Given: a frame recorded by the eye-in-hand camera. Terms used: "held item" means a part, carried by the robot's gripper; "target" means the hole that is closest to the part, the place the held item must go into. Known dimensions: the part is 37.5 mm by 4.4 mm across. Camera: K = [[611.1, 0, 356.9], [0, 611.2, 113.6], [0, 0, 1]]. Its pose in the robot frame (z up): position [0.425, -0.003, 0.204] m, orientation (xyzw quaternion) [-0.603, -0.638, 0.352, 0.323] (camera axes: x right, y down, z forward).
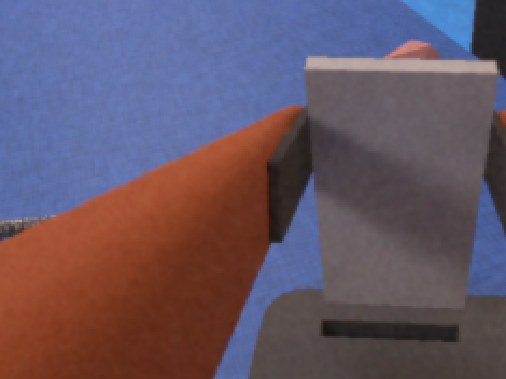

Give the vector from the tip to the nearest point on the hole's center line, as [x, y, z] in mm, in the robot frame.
[2.0, -0.8, 0.0]
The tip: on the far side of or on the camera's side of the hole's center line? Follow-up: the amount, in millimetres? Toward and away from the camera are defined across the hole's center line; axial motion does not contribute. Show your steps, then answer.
Tip at (393, 298), hole at (390, 330)
Gap along the axis ≈ 10.7 mm
Pushed straight in, it lands at (393, 324)
Its miss has a component of 5.9 px away from the camera
Scale that way ≈ 2.99 px/mm
Offset = 5.9 / 2.99 = 2.0 mm
=> 2.0 mm to the far side
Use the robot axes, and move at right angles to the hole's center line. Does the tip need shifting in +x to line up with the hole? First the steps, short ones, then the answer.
Move right ≈ -0.8 mm, along [0.01, 1.00, 0.00]
Move away from the camera ≈ -2.0 mm, along [-1.00, 0.01, 0.00]
x: -0.8 × 0.01 + -2.0 × -1.0 = 2.0 mm
=> Yes
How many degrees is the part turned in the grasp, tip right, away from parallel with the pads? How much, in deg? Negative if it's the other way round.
0
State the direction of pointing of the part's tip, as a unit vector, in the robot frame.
[-0.08, 0.00, -1.00]
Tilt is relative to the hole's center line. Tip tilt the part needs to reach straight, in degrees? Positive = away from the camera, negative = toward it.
-5°
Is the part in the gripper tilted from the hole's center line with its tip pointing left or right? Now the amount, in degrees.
0°
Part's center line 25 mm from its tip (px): (395, 237)
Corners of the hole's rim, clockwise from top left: (322, 319), (458, 325), (460, 341), (320, 335)
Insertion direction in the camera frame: [0.01, 0.84, 0.54]
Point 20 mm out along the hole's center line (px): (391, 280)
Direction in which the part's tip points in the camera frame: [0.02, 0.79, 0.61]
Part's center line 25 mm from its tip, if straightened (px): (395, 231)
